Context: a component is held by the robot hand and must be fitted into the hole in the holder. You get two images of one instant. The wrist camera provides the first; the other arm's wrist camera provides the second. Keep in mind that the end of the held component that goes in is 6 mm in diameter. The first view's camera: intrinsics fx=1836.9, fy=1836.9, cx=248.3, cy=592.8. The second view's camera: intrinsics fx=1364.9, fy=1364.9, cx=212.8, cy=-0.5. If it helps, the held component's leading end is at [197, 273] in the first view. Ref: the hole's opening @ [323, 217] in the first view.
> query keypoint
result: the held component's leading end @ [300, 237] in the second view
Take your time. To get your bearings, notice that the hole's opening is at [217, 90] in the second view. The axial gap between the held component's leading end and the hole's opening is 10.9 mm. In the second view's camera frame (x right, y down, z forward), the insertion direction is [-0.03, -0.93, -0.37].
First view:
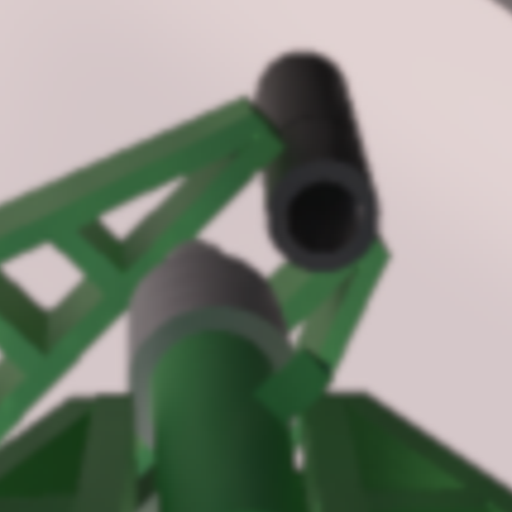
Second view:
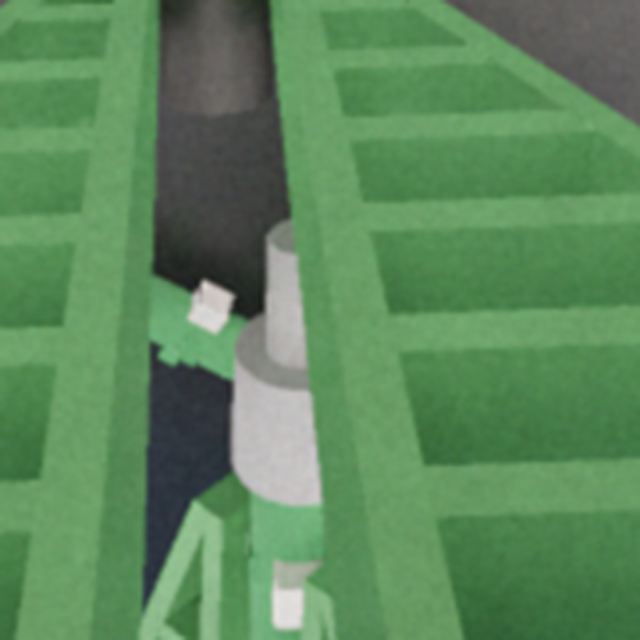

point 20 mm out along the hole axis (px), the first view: [337, 298]
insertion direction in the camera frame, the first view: [-0.02, -0.50, 0.87]
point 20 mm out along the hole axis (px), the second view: [224, 271]
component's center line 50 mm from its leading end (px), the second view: [293, 628]
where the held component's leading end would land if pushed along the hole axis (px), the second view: [299, 130]
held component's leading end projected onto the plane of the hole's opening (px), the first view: [197, 230]
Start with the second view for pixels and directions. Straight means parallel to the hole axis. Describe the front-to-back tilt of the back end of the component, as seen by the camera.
Leaning away from the camera
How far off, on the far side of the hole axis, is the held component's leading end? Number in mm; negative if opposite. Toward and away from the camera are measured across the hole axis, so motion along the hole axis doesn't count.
-9
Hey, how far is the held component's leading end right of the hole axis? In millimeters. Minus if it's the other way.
7
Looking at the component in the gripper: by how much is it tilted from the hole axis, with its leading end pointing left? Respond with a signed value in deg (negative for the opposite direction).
-1.3
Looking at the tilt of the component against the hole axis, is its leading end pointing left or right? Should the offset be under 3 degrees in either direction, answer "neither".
neither
